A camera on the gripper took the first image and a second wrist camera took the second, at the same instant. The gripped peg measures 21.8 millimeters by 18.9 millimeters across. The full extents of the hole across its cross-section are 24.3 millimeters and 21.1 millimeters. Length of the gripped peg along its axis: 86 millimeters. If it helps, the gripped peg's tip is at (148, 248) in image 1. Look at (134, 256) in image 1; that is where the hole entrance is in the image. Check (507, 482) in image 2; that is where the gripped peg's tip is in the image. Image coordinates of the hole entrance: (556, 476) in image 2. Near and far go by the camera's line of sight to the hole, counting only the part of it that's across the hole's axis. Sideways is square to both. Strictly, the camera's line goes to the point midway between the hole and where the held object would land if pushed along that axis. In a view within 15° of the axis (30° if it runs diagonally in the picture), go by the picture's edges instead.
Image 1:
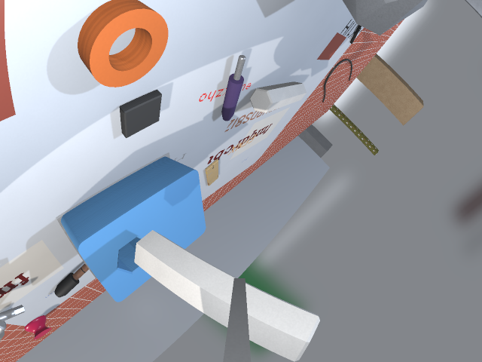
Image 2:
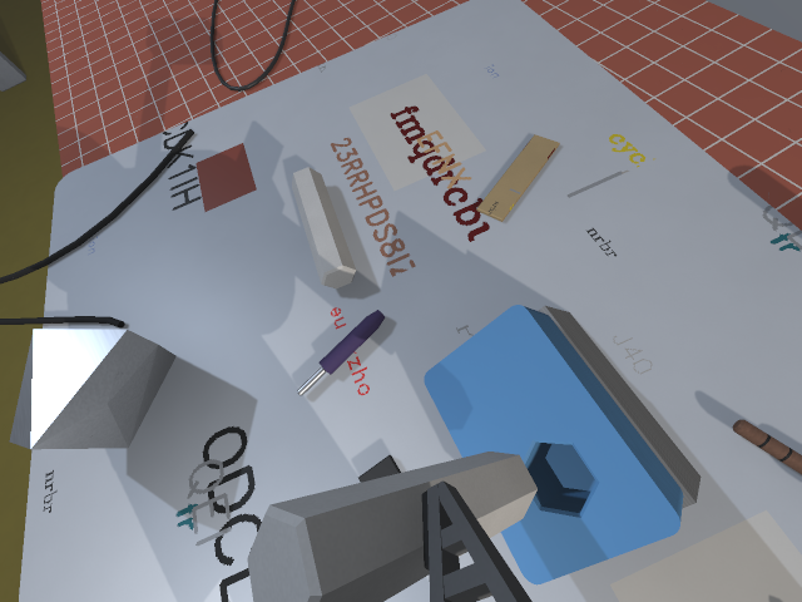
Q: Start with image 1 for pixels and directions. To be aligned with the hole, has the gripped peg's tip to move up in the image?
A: no
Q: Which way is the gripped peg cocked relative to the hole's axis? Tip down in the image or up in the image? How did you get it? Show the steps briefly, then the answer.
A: Tip at (148, 248)
50 mm back along its center line: (228, 299)
If it were straight, that would be at (224, 306)
The difference has a component of 8.5 px up in the image
At about 2.38 px/mm, that's 8.5 / 2.38 = 3.6 mm
Its rear end leans asin(3.6 / 50) = 4° that way, so its tip points down in the image
Answer: down
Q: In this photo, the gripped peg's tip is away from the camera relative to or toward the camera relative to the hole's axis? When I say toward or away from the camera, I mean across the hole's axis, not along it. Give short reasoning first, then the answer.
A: Image 1: tip at (148, 248), hole at (134, 256)
Image 2: tip at (507, 482), hole at (556, 476)
Let g be the gap along the axis, d the offset away from image 1's camera, and s the offset downward in image 1
s ≈ -8.4 mm
In image 1 it looks 2.1 mm out along the axis: 0.75 g + 0.66 d + 0.03 s = 2.1
In image 2 it looks 13.9 mm out along the axis: 0.37 g - 0.92 d - 0.11 s = 13.9
Solving: g = 11.5 mm, d = -9.5 mm
Answer: toward
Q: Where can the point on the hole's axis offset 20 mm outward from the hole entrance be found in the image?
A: (156, 276)
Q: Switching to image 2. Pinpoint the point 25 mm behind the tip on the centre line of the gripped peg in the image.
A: (467, 498)
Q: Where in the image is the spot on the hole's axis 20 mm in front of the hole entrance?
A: (536, 491)
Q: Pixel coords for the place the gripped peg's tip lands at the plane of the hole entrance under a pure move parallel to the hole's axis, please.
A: (519, 475)
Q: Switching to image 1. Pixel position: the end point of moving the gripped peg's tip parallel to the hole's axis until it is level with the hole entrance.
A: (136, 237)
